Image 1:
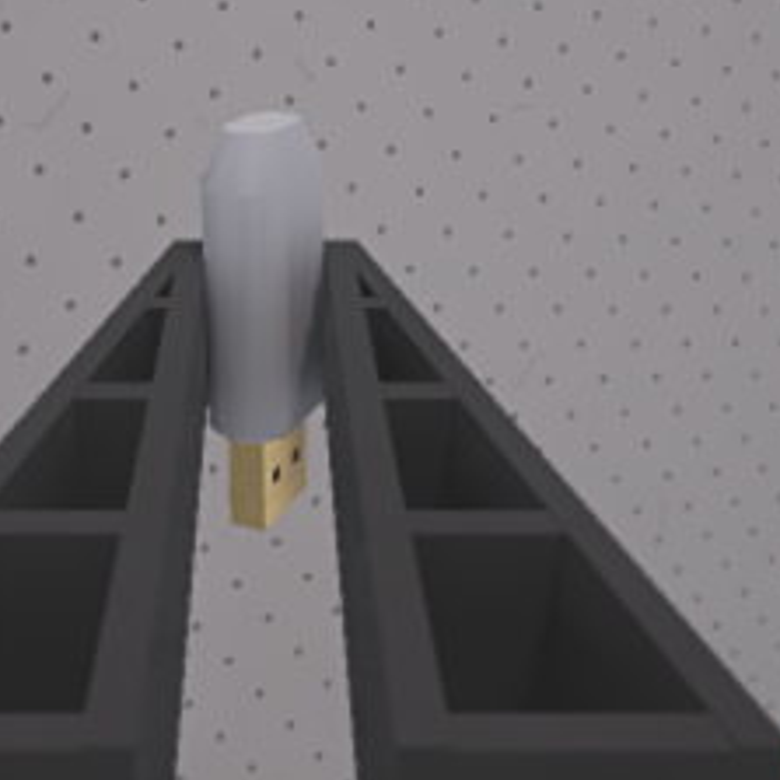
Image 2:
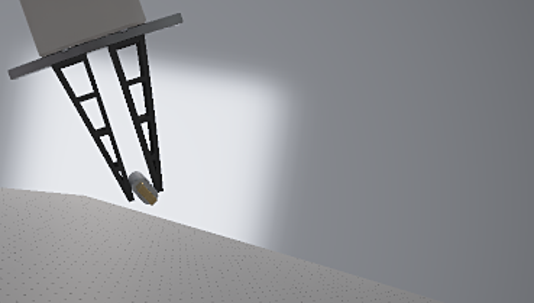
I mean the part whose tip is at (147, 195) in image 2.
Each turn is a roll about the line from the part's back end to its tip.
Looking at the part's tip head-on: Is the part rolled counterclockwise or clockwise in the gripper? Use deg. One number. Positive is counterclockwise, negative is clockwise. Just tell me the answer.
26
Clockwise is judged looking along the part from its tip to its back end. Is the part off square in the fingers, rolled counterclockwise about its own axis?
Yes
